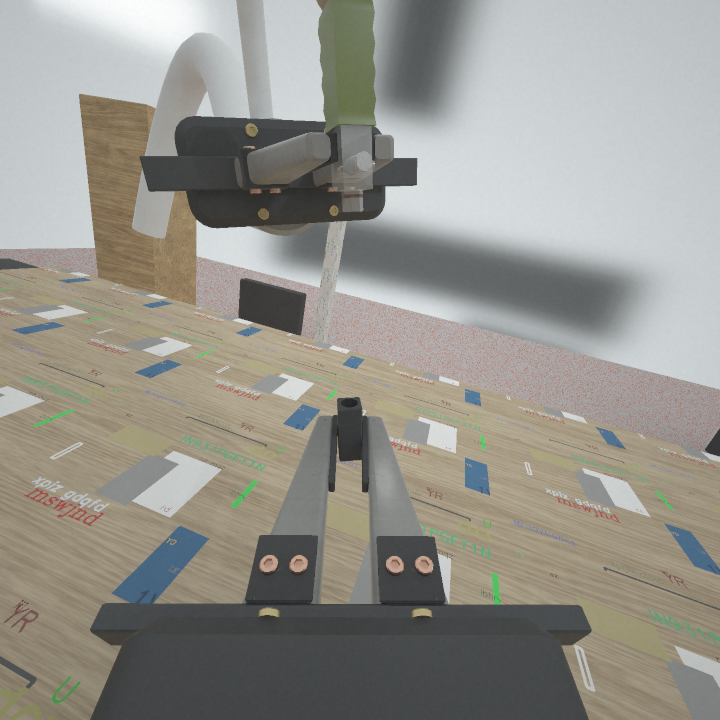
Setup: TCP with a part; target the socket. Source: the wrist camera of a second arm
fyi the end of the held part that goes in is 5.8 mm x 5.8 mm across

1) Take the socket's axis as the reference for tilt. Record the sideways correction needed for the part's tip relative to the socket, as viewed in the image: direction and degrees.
Left, 3°
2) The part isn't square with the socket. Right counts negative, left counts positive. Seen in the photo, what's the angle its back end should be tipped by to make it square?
-3°
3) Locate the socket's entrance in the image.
[349, 402]
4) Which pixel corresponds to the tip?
[352, 211]
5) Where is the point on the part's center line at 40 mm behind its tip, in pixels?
[345, 36]
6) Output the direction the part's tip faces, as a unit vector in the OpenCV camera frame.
[0.04, 0.91, 0.42]
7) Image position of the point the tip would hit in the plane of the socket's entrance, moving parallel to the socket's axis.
[353, 403]
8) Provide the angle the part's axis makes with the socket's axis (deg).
3°
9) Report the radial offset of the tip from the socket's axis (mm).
1.6 mm
